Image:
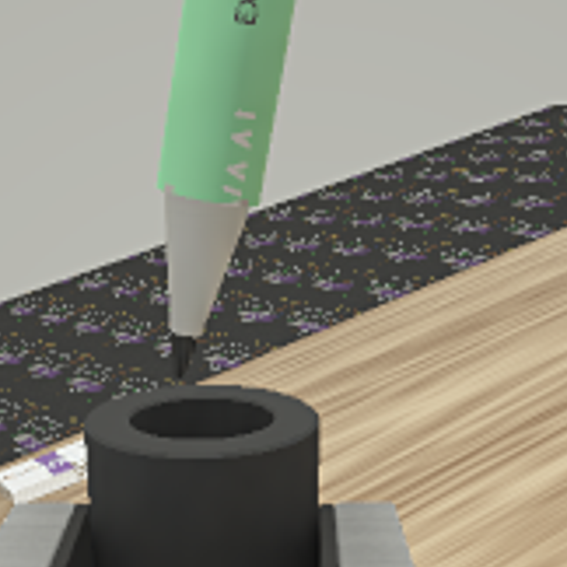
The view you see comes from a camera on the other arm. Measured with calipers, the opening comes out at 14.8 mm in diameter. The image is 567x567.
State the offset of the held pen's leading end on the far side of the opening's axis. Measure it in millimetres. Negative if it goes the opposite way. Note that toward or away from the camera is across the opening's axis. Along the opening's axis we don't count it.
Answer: 1.7

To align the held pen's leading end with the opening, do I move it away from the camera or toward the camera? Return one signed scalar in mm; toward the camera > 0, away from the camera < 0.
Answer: 1.7

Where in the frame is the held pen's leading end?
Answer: (178, 376)

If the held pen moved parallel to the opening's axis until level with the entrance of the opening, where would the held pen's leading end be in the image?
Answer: (179, 411)

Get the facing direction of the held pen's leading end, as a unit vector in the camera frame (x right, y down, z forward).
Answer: [-0.19, 0.92, 0.33]

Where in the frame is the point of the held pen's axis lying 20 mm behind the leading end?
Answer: (210, 178)

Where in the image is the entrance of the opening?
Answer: (202, 415)

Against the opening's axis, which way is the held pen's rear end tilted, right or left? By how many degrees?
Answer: 11.0° right

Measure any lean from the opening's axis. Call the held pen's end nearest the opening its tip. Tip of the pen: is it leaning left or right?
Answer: Left.

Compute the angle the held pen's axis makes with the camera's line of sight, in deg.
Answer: 76.0

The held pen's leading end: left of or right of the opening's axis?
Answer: Left

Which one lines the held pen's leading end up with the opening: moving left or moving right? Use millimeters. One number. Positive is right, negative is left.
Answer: 2.3
